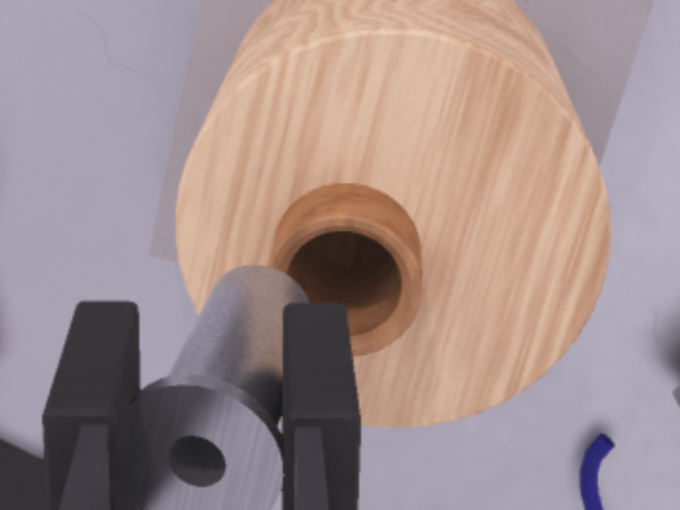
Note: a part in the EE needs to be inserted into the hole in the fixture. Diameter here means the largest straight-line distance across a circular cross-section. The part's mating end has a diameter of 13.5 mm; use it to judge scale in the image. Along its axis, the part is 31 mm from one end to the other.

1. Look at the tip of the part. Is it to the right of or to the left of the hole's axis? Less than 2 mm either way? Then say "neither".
Left
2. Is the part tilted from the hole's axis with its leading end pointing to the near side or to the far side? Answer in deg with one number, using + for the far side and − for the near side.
-3
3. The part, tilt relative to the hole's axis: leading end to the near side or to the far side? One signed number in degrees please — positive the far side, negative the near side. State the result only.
-3
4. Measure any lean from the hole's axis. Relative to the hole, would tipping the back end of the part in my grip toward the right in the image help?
Yes
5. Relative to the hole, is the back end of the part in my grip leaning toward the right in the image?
No
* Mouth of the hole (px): (343, 288)
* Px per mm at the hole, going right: 7.6
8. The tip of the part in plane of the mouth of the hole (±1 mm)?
No
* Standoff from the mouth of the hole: 8.1 mm
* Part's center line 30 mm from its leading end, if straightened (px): (228, 449)
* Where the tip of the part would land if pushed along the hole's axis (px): (266, 284)
